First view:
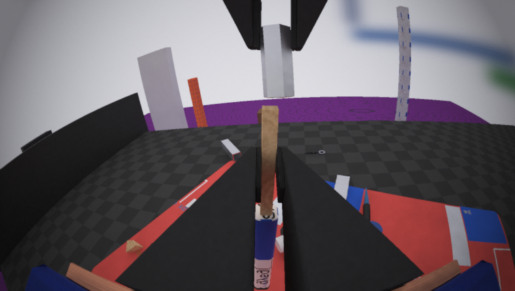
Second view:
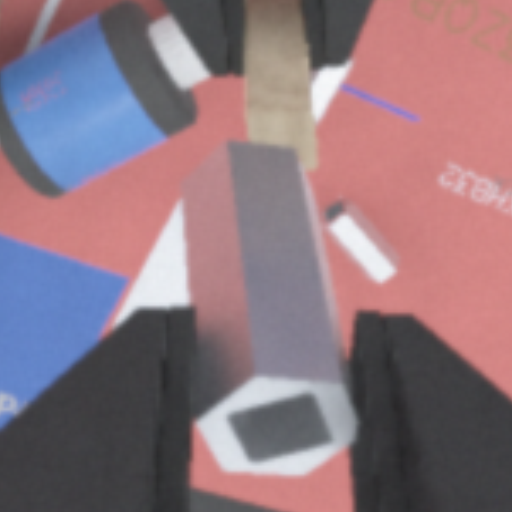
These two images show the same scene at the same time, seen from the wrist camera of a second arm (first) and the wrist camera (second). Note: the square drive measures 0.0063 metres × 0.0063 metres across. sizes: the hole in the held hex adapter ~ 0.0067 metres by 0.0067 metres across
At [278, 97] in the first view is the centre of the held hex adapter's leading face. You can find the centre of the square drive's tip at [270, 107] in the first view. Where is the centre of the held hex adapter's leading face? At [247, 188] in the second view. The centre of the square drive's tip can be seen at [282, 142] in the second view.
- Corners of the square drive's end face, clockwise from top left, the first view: [262, 105], [277, 105], [278, 110], [262, 109]
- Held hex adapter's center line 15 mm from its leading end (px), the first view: [276, 60]
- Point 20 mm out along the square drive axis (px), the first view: [271, 56]
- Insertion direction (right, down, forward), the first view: [-0.01, 0.90, 0.44]
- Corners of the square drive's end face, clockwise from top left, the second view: [245, 115], [314, 110], [318, 169], [252, 174]
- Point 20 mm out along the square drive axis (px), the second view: [289, 262]
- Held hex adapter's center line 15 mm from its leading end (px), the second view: [263, 302]
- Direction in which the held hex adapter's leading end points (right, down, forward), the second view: [-0.04, -0.70, 0.71]
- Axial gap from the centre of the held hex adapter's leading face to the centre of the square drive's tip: 3.9 mm
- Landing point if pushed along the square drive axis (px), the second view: [248, 167]
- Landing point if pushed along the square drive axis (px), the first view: [278, 106]
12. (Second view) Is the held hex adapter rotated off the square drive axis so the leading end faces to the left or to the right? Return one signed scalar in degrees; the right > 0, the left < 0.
-5
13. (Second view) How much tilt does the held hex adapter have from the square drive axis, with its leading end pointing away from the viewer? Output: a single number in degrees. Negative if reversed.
-8
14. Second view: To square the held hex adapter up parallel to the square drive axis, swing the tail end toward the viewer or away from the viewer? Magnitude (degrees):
8° toward
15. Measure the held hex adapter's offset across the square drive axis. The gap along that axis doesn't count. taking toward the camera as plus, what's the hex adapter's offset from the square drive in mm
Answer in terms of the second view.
-2.6 mm
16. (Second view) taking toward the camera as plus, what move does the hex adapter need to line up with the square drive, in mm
+2.6 mm
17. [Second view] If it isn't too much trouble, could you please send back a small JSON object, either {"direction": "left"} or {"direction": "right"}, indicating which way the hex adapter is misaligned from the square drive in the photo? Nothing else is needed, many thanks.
{"direction": "left"}
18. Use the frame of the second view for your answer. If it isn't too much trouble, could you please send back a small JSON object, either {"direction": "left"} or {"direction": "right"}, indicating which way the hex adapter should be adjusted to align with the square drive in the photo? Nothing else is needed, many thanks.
{"direction": "right"}
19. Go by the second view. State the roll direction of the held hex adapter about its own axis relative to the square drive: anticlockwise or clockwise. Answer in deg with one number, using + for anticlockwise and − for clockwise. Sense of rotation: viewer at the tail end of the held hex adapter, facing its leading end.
+13
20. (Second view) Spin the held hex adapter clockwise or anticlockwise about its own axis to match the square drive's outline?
Clockwise
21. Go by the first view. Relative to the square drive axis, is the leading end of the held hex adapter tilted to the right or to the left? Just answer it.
Right
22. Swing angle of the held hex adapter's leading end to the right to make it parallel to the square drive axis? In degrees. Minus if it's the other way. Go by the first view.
-5
